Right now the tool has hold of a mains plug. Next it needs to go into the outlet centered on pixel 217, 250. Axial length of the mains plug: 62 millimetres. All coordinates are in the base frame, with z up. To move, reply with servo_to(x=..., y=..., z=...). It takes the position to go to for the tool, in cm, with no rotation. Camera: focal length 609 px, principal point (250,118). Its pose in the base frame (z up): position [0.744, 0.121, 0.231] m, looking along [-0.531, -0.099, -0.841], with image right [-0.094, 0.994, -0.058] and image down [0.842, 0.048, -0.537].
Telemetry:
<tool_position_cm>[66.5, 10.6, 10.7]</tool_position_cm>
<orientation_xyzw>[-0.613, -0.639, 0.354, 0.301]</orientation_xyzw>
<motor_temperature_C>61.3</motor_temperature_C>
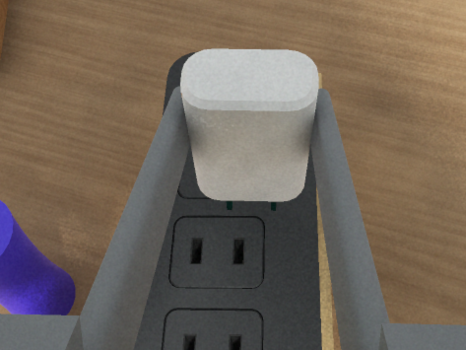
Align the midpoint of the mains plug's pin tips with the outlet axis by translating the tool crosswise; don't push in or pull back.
servo_to(x=67.7, y=9.6, z=10.7)
